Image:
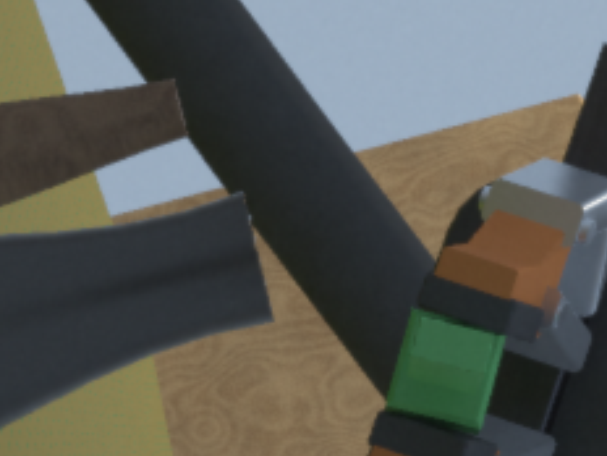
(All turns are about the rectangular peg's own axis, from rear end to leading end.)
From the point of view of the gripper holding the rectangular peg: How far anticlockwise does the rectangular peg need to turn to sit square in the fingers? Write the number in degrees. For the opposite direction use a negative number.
4
